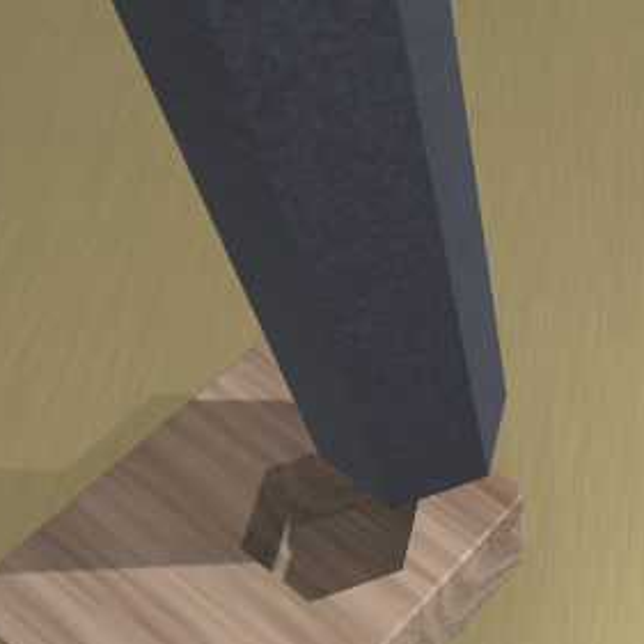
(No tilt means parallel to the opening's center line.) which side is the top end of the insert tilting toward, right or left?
left
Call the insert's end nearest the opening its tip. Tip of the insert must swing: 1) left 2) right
1
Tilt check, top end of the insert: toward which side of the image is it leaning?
Left
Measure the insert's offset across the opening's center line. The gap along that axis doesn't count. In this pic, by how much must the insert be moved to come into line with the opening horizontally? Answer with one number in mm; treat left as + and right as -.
+17.6 mm
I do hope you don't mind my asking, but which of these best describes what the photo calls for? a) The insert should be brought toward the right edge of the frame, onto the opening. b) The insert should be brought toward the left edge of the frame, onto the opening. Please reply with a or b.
b
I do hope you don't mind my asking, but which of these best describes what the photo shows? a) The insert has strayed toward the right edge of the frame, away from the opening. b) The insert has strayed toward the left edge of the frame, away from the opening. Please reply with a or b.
a
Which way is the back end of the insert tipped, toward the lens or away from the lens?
Away from the lens
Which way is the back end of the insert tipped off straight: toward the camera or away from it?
The back end is tipped away from the camera.
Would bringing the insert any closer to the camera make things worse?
No
